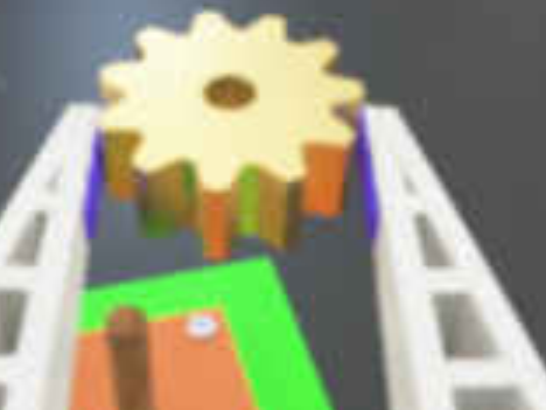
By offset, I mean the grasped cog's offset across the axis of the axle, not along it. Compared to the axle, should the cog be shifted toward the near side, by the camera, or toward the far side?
Toward the near side, 20 mm.

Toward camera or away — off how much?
20 mm away from the camera.

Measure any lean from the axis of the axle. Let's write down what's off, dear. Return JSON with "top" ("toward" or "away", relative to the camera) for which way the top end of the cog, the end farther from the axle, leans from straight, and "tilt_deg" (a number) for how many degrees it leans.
{"top": "toward", "tilt_deg": 4}

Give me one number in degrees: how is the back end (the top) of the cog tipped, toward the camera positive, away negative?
+4°

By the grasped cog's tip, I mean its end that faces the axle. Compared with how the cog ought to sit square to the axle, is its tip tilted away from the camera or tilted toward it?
Away from the camera

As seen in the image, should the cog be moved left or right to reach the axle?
Left

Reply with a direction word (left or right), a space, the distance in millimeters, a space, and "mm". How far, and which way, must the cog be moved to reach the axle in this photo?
left 17 mm
